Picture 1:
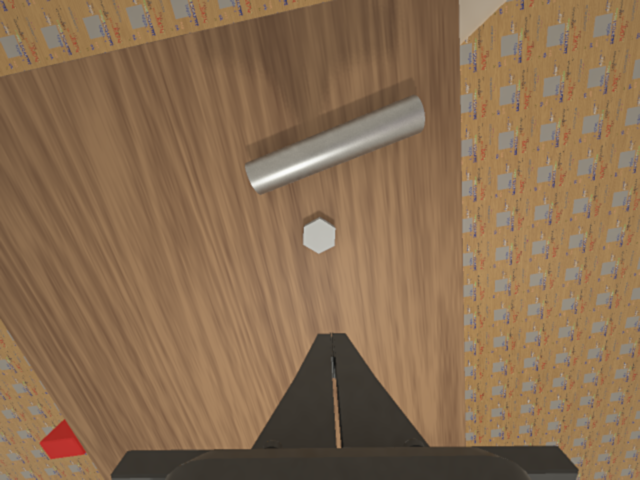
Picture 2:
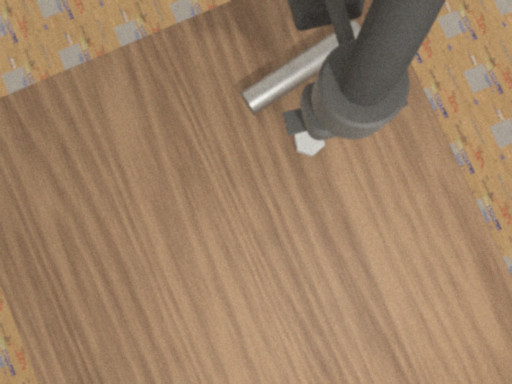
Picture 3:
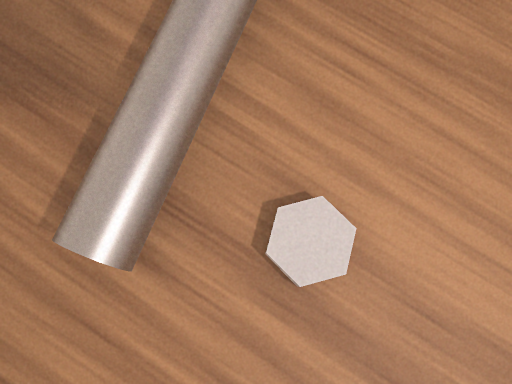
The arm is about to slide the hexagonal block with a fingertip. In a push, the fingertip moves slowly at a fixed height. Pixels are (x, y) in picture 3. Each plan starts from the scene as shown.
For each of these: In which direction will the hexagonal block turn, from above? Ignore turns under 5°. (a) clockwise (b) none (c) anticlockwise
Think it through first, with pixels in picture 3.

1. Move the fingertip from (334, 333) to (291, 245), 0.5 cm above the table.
Center of mass: (309, 241)
Looking along the push, its line passes 0.8 cm left of the center of mass.
Pushing on the left turns it clockwise.
Answer: a

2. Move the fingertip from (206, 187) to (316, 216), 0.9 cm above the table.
Center of mass: (309, 241)
Looking along the push, its line passes 1.2 cm left of the center of mass.
Pushing on the left turns it clockwise.
Answer: a

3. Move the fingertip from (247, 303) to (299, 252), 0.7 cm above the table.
Center of mass: (309, 241)
The line of the push goes through the center of mass.
That leaves almost no lever to turn it.
Answer: b
